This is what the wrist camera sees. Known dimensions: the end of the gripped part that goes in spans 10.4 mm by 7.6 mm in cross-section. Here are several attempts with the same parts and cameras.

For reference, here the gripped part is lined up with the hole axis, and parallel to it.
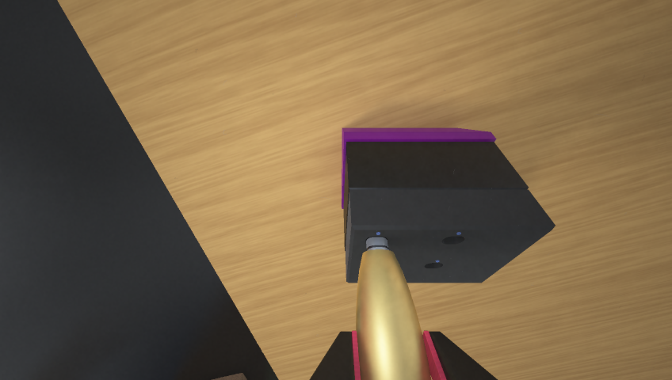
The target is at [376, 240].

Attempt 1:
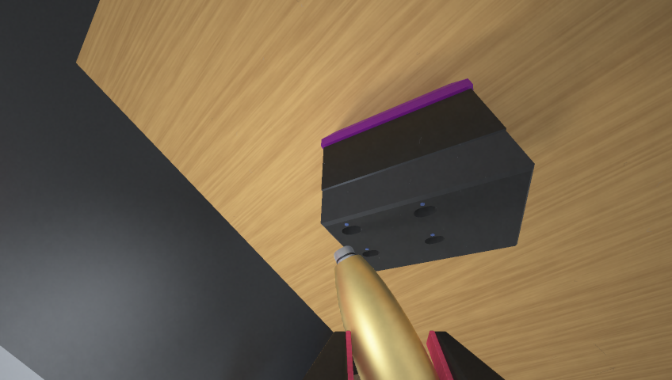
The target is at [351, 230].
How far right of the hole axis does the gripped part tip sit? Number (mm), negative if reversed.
-5.1
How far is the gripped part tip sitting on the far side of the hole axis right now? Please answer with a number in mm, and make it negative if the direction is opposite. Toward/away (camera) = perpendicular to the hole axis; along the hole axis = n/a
1.9
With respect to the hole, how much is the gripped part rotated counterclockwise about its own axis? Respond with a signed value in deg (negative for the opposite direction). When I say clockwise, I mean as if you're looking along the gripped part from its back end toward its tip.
-7.6

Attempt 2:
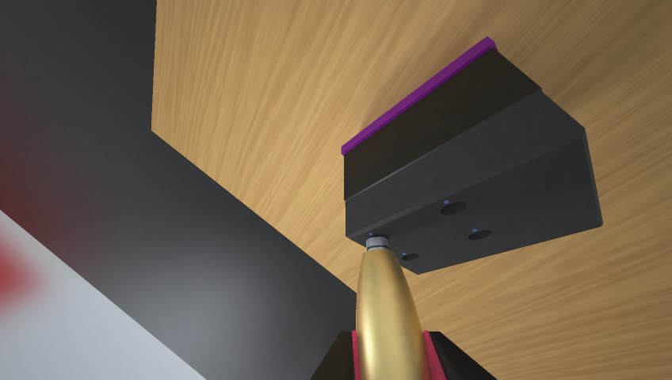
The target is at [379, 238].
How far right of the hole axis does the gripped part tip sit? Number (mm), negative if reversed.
-1.4
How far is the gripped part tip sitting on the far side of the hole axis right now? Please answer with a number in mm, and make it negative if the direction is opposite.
-2.4
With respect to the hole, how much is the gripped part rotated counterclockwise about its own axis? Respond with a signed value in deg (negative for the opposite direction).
-36.7

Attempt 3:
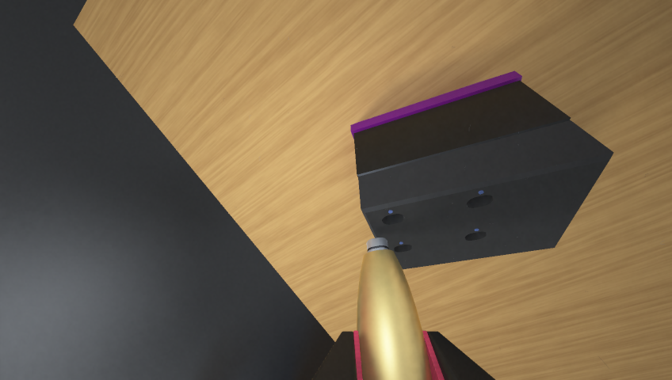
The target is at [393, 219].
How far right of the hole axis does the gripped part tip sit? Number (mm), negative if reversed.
-9.6
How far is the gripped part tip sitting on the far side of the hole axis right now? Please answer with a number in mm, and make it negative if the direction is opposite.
8.1
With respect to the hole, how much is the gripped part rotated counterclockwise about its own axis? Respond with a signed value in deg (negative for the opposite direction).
0.6

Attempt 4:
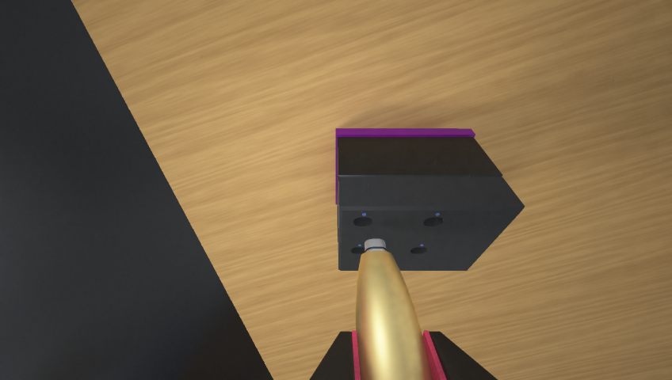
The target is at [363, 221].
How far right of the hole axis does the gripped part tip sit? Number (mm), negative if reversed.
4.6
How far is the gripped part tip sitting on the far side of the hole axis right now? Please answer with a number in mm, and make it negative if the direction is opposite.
1.0
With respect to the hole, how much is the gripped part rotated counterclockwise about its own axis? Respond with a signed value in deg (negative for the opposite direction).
0.0

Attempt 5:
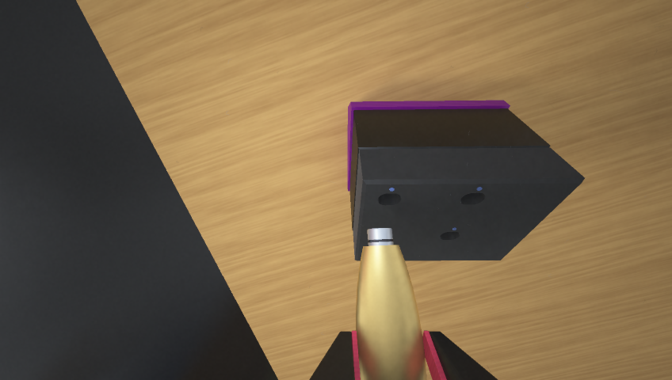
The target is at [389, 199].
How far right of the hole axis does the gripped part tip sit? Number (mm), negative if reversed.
-6.7
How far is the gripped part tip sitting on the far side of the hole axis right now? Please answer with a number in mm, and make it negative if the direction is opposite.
1.0
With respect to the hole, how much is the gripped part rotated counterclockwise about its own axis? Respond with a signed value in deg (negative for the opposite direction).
-0.6
